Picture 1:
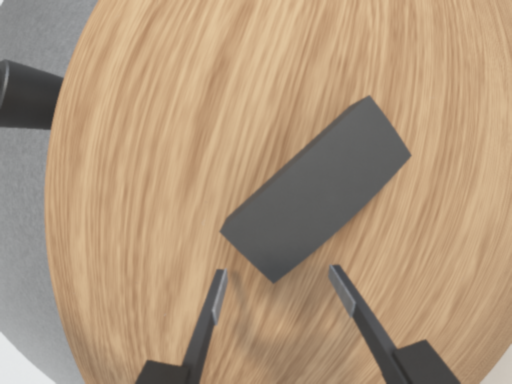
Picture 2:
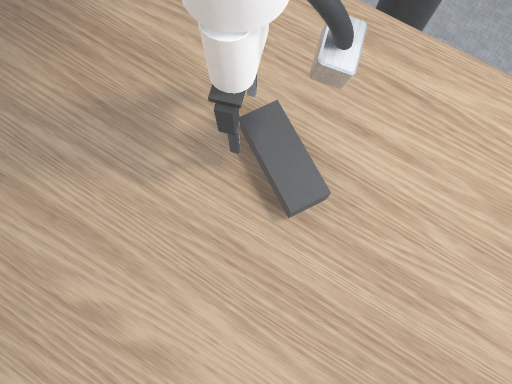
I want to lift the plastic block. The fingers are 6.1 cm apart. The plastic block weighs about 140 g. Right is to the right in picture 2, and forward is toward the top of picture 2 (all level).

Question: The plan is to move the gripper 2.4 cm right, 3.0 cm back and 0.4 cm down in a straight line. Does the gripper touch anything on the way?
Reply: Yes
